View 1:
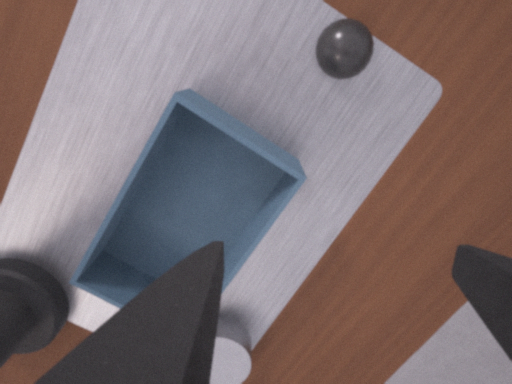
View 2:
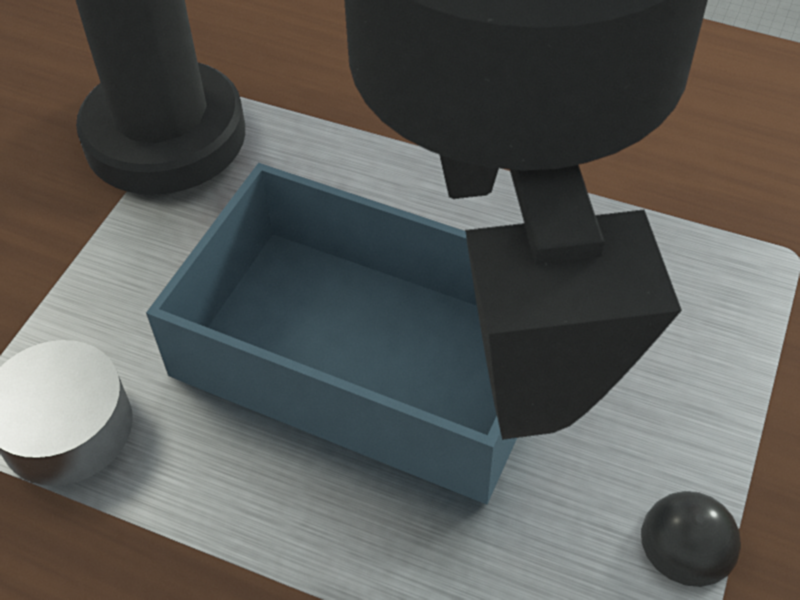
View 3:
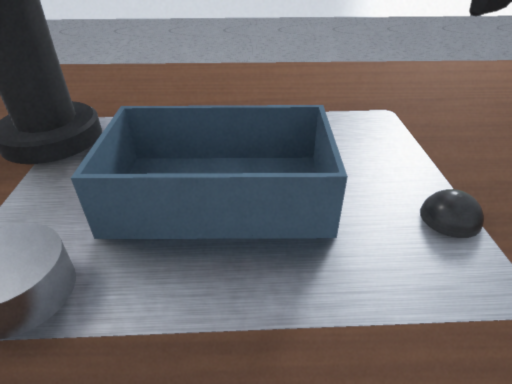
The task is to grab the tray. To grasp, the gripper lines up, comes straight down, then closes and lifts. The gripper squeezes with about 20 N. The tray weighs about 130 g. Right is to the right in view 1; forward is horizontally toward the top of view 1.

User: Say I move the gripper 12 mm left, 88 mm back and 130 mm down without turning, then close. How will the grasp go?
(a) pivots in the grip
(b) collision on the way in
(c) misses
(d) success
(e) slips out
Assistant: b

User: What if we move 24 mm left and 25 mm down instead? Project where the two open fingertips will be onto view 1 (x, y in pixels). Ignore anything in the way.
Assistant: (177, 228) and (373, 231)

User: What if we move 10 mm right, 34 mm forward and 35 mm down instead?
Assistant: (249, 153) and (449, 155)

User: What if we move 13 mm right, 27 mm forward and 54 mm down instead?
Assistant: (256, 158) and (433, 160)

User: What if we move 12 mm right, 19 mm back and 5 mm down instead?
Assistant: (254, 288) and (467, 291)

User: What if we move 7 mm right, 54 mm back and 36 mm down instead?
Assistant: (245, 310) and (412, 312)
